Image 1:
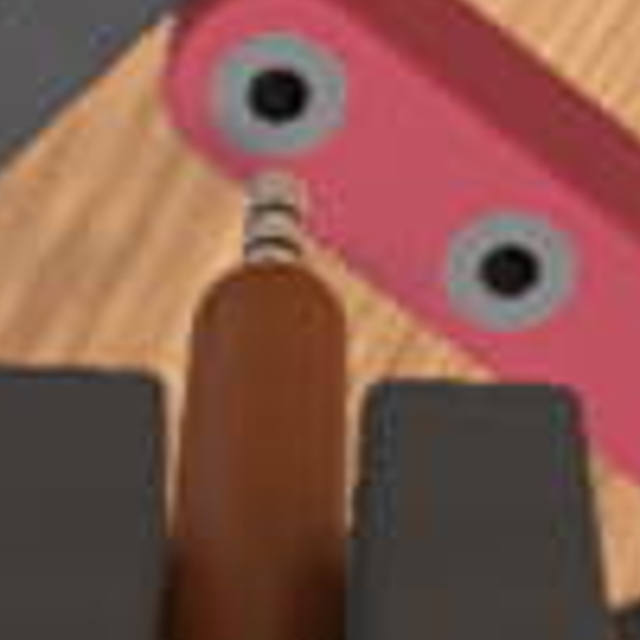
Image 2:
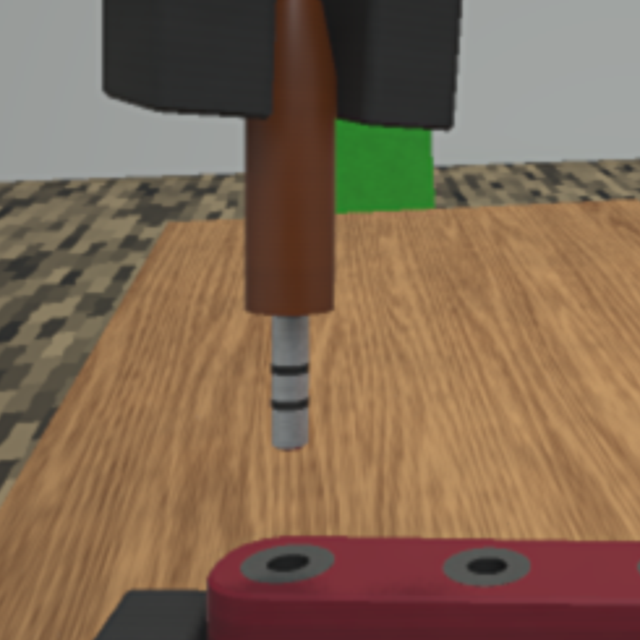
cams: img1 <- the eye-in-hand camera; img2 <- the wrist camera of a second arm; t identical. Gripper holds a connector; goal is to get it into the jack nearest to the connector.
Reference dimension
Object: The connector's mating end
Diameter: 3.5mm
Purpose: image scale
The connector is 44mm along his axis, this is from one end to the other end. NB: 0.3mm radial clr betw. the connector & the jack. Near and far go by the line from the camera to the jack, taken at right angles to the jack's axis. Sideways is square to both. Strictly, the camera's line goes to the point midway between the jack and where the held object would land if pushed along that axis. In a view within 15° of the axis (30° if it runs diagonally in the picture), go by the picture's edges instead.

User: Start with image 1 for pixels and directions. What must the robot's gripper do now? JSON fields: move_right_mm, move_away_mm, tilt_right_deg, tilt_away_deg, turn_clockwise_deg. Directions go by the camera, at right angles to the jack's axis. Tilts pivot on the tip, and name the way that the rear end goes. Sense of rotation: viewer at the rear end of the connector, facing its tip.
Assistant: {"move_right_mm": -0.2, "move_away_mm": 0.2, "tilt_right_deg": 0, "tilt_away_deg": 0, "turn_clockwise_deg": 0}
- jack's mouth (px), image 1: [278, 95]
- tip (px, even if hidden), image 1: [276, 190]
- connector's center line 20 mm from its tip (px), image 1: [265, 398]
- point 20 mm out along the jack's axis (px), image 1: [268, 269]
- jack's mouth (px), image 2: [288, 563]
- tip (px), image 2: [290, 447]
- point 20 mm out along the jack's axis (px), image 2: [288, 369]
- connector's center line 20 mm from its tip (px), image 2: [290, 248]
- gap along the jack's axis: 12.0 mm
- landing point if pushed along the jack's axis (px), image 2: [289, 562]
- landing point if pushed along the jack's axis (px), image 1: [282, 92]
